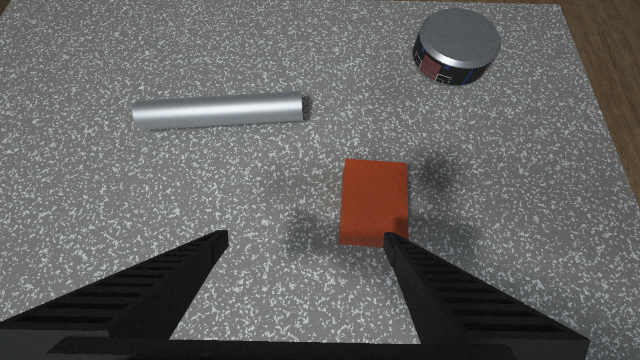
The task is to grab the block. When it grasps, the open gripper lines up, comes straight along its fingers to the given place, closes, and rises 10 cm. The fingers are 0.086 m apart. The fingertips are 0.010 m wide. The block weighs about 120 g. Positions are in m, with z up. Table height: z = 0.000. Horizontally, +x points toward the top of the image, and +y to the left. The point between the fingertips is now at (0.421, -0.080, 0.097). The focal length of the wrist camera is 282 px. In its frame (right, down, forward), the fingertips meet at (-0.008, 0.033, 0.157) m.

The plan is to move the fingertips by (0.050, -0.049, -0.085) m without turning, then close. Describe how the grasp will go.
It's held firmly, and lifts cleanly.

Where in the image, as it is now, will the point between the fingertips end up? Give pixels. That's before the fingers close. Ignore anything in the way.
(367, 199)

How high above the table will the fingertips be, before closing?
0.012 m

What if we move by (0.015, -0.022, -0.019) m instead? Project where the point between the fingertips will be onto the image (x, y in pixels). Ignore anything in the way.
(342, 219)

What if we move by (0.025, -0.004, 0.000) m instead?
(312, 196)

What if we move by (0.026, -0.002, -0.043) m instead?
(312, 214)

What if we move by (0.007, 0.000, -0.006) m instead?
(306, 228)

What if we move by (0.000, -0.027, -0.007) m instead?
(353, 241)

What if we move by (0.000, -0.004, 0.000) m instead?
(312, 239)

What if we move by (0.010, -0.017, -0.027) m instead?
(334, 230)

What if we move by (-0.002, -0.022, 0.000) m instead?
(346, 243)
